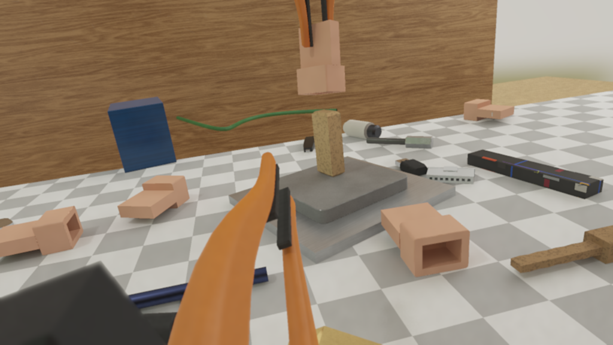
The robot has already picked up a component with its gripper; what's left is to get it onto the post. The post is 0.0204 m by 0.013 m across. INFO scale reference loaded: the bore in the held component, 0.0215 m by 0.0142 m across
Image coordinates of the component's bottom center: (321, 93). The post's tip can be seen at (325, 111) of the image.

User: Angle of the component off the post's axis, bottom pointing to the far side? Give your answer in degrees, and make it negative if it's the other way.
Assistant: -11
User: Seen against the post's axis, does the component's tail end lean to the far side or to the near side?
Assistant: Far side
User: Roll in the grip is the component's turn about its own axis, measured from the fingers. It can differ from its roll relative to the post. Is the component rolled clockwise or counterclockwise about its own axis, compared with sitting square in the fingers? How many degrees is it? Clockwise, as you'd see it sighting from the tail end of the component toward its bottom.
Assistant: Counterclockwise, 14 deg
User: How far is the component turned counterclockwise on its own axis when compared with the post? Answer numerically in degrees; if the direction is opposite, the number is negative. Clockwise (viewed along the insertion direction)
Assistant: 13
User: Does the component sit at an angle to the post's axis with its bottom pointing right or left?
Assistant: Left
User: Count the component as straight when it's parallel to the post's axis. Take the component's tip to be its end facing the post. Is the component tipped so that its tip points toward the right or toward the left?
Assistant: Its tip points toward the left.
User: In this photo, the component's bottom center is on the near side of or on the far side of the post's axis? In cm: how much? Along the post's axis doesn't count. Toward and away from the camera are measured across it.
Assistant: Can't tell exactly from this view: somewhere between 0.5 cm to the near side and 1.3 cm to the far side. A closer look or another angle would help.
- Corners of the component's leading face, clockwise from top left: (297, 94), (327, 91), (346, 91), (316, 94)
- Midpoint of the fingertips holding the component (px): (318, 45)
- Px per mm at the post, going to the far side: 0.2
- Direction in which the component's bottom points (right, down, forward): [0.06, 0.99, 0.15]
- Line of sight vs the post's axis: 80 deg
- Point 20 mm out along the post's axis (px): (323, 85)
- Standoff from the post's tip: 1.4 cm
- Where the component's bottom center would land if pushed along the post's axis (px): (323, 110)
